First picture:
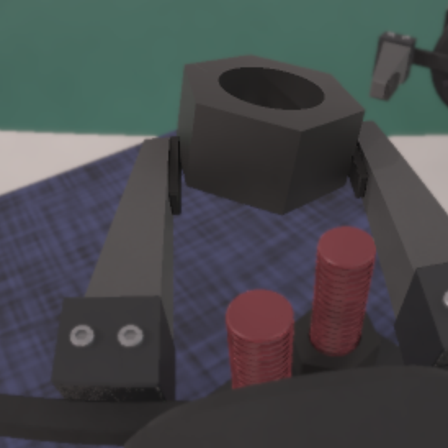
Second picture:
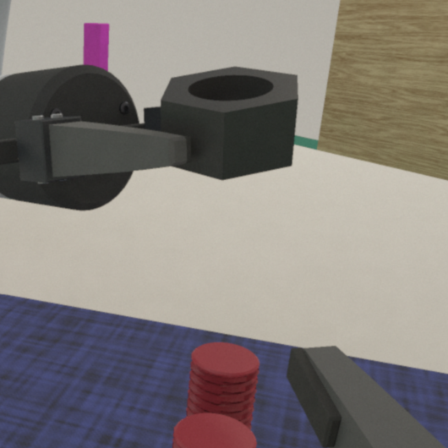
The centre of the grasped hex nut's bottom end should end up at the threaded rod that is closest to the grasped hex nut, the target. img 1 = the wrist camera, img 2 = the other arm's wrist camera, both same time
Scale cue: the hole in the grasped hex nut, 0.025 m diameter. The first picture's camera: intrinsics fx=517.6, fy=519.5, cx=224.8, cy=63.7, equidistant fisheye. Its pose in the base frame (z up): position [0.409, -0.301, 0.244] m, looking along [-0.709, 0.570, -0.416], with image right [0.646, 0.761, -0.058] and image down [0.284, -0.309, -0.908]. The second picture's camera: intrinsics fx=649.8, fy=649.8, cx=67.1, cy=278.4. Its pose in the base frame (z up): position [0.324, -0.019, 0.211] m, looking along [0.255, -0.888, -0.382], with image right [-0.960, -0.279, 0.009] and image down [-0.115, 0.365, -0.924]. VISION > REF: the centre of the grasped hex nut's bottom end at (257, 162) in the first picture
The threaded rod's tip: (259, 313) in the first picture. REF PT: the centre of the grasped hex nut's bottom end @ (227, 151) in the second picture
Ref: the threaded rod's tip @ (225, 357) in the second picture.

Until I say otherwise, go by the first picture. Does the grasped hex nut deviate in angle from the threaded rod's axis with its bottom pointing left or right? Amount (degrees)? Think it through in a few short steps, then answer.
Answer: Bottom at (257, 162)
20 mm back along its center line: (271, 88)
If it were straight, that would be at (255, 90)
The difference has a component of 16.3 px right
At about 4.35 px/mm, that's 16.3 / 4.35 = 3.7 mm
Its rear end leans asin(3.7 / 20) = 11° that way, so its bottom points left
Answer: Left, 11°
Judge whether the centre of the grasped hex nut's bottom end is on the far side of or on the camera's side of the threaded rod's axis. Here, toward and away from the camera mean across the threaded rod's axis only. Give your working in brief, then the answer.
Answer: The first picture: bottom at (257, 162), threaded rod at (259, 313)
The second picture: bottom at (227, 151), threaded rod at (225, 357)
Let g be the gap along the axis, d the offset away from the first picture's camera, and s the offset to the right in the first picture
s ≈ 0.6 mm
In the first picture it looks 36.6 mm out along the axis: 0.61 g + 0.79 d = 36.6
In the second picture it looks 64.5 mm out along the axis: 0.88 g - 0.32 d - 0.35 s = 64.5
Solving: g = 70.6 mm, d = -8.2 mm
Answer: Camera's side
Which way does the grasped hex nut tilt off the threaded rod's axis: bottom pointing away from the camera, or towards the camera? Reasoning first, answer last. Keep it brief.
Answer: Bottom at (257, 162)
20 mm back along its center line: (271, 88)
If it were straight, that would be at (255, 90)
The difference has a component of 3.8 px away from the camera
At about 2.02 px/mm, that's 3.8 / 2.02 = 1.9 mm
Its rear end leans asin(1.9 / 20) = 5° that way, so its bottom points towards the camera
Answer: Towards
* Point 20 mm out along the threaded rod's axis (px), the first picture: (258, 275)
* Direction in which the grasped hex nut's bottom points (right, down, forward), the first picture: [-0.13, 0.93, 0.33]
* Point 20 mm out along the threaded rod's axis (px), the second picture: (231, 304)
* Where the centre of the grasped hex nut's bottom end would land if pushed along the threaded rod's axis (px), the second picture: (207, 347)
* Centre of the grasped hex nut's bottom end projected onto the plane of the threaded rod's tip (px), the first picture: (261, 332)
